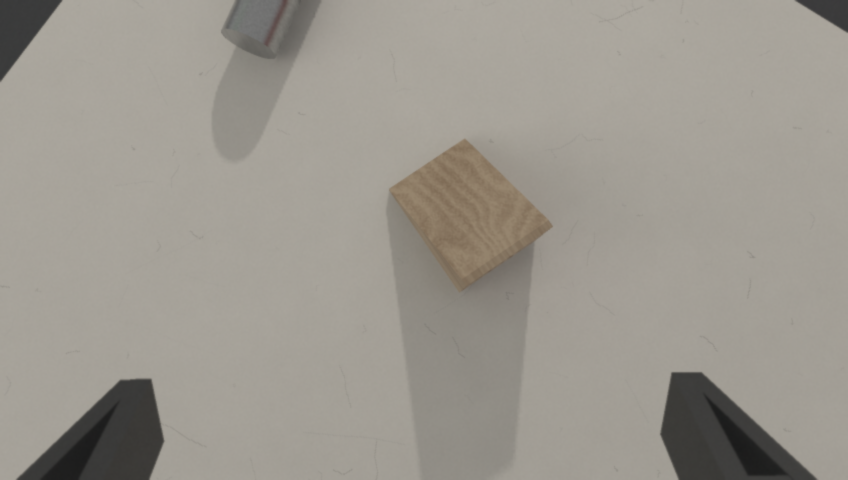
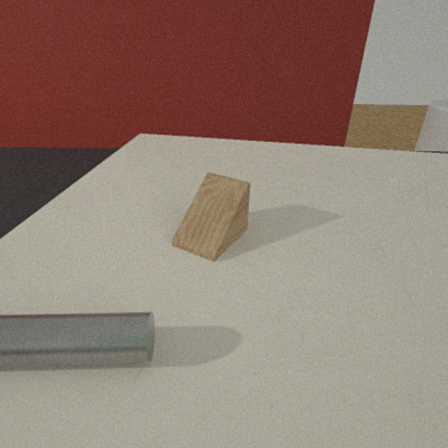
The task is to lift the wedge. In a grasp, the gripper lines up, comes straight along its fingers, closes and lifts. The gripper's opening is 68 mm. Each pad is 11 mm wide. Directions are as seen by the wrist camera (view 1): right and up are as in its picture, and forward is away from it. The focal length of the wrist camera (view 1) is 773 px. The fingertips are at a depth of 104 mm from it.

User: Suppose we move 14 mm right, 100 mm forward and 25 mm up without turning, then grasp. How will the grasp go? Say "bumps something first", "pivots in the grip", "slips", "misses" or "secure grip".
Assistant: secure grip
